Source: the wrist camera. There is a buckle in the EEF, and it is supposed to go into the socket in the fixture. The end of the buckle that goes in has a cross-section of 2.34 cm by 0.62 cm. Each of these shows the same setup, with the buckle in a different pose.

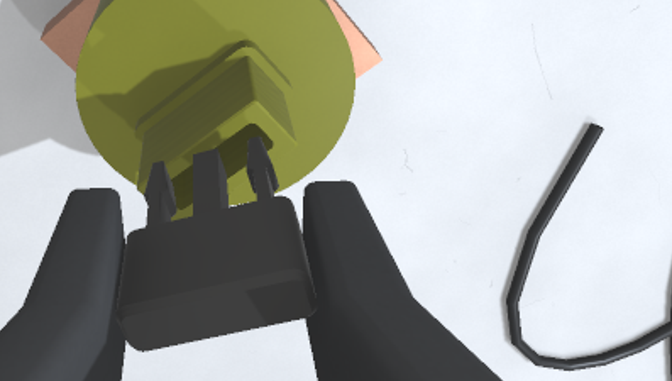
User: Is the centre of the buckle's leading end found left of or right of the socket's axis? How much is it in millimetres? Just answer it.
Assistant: 1.0 mm left
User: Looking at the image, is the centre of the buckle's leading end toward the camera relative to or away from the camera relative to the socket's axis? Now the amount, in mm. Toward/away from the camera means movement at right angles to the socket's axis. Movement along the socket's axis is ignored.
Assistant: 2.5 mm toward
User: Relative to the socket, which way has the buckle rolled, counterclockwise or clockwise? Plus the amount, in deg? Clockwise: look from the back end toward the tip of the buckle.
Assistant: 24° clockwise
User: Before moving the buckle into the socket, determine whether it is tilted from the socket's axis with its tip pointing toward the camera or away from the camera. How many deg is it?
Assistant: 0°
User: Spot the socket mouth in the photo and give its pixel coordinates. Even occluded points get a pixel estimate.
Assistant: (215, 168)
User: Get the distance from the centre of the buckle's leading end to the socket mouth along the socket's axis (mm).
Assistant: 1.9

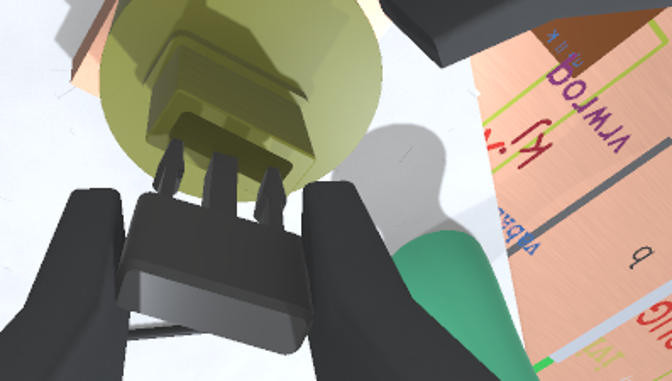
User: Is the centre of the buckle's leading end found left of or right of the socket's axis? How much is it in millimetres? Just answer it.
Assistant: 2.1 mm left
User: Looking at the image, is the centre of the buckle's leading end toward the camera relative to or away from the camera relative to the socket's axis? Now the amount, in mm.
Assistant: 2.6 mm away
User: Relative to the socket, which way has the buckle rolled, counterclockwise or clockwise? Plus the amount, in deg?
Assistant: 14° counterclockwise
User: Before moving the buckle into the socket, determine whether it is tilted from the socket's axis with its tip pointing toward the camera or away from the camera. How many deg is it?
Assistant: 3° away
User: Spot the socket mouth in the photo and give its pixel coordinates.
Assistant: (231, 151)
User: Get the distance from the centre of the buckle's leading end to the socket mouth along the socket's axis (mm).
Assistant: 1.1

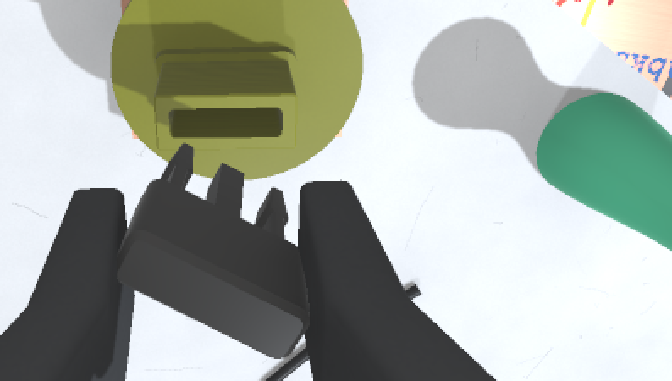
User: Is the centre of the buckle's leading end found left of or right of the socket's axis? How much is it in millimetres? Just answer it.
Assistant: 0.2 mm right
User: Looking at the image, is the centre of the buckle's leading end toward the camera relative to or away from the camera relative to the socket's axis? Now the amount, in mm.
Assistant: 2.8 mm away
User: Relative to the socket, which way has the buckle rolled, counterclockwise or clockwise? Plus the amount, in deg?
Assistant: 28° clockwise
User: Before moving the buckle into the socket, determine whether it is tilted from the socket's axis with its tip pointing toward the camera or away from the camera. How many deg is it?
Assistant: 6° away
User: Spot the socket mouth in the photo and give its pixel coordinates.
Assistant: (225, 123)
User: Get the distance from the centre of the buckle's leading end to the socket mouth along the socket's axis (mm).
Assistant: 17.9

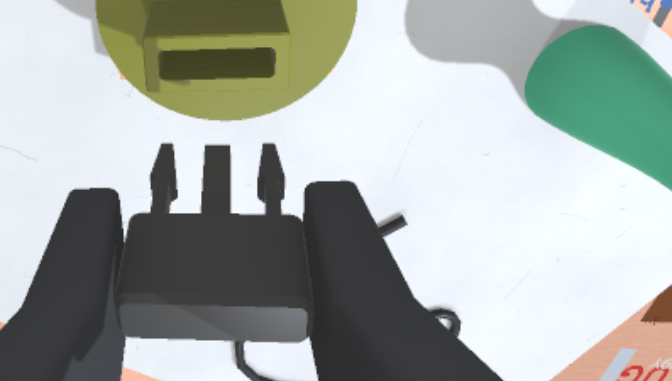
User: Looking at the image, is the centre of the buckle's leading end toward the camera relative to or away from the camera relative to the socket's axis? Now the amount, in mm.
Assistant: 9.0 mm away
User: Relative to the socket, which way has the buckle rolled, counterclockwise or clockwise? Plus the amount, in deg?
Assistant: 0°
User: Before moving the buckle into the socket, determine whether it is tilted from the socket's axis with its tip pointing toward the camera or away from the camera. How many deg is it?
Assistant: 3° toward
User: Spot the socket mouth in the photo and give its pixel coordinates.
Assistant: (216, 64)
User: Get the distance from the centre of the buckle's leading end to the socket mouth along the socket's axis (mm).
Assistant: 19.6

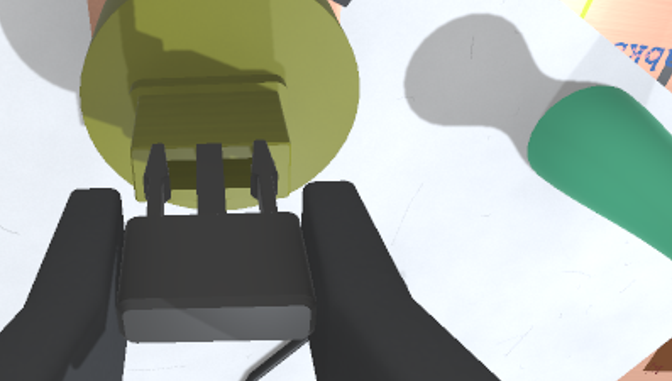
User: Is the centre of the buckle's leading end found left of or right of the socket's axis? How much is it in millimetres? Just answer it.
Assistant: 0.2 mm left
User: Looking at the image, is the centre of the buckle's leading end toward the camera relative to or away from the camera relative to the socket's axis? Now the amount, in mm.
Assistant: 5.5 mm toward
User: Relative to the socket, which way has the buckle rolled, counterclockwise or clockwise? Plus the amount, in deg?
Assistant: 0°
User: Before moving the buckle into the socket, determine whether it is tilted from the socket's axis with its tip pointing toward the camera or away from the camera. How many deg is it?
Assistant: 4° toward
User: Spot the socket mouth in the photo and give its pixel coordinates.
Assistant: (211, 174)
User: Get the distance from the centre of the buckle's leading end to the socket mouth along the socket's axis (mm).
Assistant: 1.3

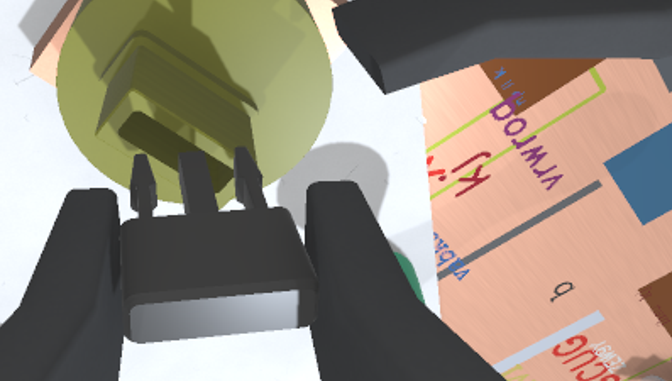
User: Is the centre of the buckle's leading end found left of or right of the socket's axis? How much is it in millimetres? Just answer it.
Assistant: 2.6 mm right
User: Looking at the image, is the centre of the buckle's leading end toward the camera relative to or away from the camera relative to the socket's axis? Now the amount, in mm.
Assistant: 0.1 mm toward
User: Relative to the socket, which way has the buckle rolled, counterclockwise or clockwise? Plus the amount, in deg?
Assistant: 37° counterclockwise
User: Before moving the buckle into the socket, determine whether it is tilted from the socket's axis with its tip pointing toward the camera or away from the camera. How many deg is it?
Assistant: 0°
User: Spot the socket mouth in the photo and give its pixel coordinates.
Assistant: (177, 153)
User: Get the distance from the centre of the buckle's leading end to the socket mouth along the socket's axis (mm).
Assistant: 3.5

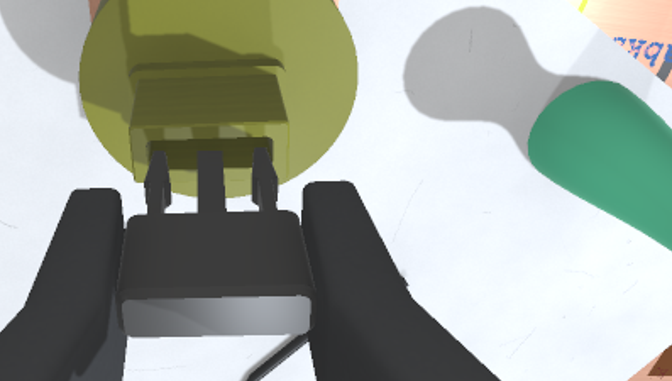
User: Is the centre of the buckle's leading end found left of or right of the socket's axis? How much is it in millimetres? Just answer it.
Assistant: 0.0 mm
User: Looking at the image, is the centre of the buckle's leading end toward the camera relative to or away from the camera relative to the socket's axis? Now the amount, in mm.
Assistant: 0.0 mm
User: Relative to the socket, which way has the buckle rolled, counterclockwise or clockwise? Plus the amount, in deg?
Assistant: 0°
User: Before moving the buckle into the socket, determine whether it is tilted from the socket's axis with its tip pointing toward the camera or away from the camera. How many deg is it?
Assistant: 0°
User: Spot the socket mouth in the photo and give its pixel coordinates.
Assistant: (209, 154)
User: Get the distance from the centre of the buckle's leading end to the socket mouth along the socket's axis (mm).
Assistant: 3.0

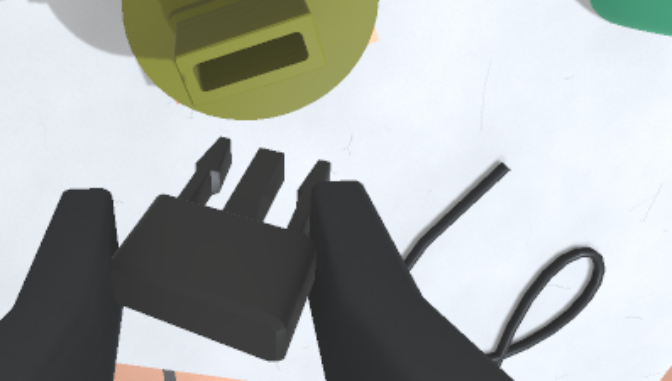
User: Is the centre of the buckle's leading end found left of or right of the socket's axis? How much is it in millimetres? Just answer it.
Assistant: 0.7 mm right
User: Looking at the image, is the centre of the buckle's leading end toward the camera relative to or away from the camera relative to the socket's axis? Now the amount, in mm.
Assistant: 8.8 mm away
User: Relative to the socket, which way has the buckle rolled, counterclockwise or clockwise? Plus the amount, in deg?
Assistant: 17° clockwise
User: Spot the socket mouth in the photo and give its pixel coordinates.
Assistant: (250, 62)
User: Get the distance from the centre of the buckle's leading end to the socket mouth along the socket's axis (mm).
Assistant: 24.2
